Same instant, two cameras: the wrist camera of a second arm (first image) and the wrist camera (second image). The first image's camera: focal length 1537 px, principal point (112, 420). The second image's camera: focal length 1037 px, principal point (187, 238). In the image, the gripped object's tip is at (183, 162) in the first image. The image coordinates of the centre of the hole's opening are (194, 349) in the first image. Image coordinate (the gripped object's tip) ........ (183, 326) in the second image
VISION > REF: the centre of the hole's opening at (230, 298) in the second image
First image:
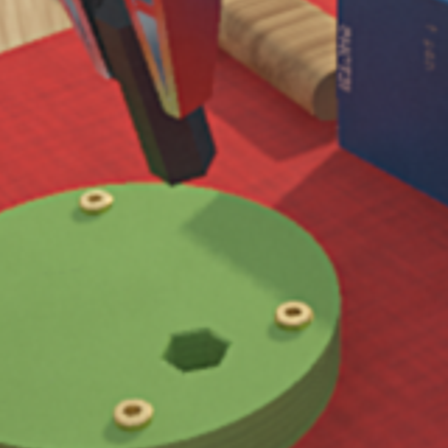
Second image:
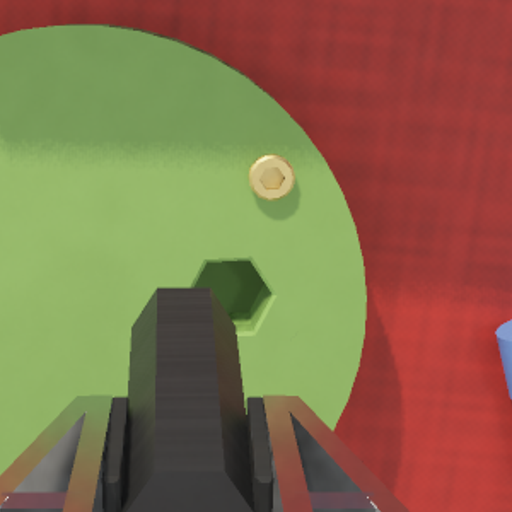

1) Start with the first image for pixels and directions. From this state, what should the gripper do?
Tilt the gripped object's tail end 10° right and 9° away from the camera, pivoting on its leading end. Roll it 3° counterclockwise, as seen from its tail end. Move the gripped object 0.9 mm left and 8.9 mm toward the camera. Then slide it straight in.

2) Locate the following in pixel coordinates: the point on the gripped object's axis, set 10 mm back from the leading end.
(168, 116)

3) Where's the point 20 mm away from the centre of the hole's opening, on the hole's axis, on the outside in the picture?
(186, 256)

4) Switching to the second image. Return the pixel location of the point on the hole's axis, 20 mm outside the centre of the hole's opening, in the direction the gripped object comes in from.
(236, 340)

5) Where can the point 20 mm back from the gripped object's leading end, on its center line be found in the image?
(186, 432)

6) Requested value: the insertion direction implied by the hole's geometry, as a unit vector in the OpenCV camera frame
[0.00, -0.22, 0.98]

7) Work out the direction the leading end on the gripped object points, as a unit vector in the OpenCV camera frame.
[-0.02, -0.44, 0.90]

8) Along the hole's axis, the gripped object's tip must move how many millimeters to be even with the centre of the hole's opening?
32.9 mm

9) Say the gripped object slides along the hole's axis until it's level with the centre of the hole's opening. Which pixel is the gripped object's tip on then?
(184, 259)

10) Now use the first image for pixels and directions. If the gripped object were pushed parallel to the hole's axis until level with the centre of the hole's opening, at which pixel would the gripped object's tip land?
(197, 319)
